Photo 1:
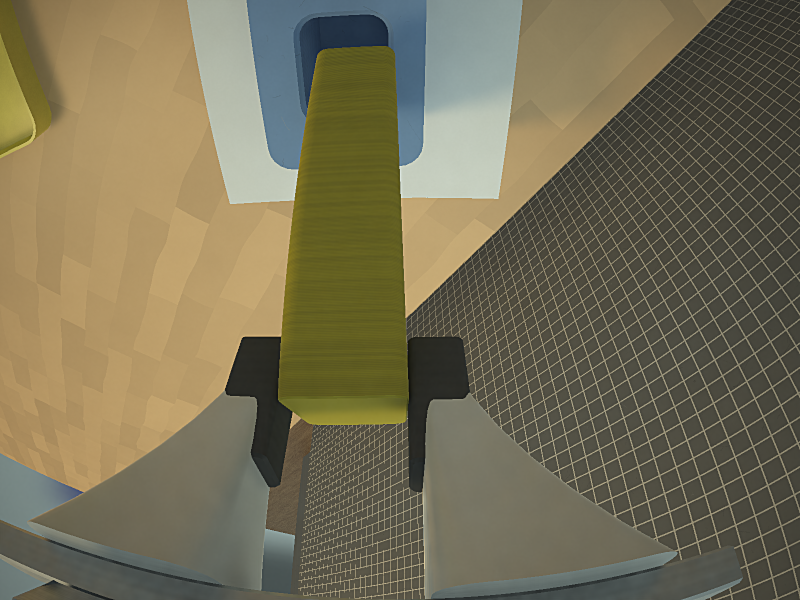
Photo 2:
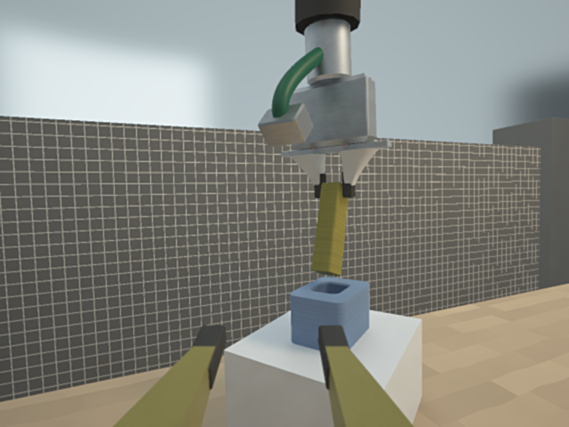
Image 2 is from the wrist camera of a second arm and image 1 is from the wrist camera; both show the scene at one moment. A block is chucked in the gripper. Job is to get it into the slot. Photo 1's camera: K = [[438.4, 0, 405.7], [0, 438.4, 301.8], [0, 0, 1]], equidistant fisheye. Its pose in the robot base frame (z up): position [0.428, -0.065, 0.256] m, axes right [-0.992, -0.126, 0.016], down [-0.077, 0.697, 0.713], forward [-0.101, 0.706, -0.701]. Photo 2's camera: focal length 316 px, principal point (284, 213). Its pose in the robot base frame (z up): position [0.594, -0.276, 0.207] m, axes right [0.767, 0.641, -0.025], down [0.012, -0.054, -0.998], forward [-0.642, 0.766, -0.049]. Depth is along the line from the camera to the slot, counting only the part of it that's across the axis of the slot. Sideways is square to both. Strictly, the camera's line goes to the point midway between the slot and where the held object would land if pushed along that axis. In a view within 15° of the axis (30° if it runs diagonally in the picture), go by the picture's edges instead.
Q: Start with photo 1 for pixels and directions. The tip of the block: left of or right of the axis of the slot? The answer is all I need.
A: right

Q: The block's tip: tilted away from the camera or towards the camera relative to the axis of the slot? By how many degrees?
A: towards, 19 degrees

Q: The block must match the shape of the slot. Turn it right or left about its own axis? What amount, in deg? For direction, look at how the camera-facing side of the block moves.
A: 0 degrees

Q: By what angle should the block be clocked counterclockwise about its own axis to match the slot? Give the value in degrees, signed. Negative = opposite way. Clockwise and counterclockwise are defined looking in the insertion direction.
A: 0

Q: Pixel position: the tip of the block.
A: (358, 87)

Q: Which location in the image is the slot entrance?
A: (344, 69)

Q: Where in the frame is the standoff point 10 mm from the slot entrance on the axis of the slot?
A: (340, 78)

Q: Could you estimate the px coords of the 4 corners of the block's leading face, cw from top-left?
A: (315, 49), (395, 45), (395, 121), (327, 124)

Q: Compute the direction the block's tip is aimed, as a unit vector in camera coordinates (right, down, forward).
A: [-0.04, -0.91, 0.41]

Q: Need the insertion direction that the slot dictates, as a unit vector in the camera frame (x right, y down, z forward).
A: [-0.02, -0.71, 0.70]

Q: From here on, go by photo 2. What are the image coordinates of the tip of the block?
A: (326, 273)

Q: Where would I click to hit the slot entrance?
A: (330, 287)

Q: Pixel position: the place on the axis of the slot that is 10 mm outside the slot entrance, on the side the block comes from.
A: (330, 276)

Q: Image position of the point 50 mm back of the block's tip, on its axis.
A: (331, 222)

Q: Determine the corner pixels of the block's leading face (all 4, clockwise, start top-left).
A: (309, 270), (330, 272), (341, 276), (322, 274)

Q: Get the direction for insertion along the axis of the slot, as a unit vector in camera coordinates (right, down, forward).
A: [0.02, 1.00, 0.05]

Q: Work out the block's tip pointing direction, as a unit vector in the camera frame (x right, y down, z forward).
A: [-0.15, 0.95, -0.26]

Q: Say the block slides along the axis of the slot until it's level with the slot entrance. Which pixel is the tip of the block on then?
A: (326, 286)

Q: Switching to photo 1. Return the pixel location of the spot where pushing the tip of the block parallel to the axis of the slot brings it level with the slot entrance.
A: (361, 75)

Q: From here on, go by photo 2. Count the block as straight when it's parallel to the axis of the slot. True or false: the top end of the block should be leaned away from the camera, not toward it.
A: False
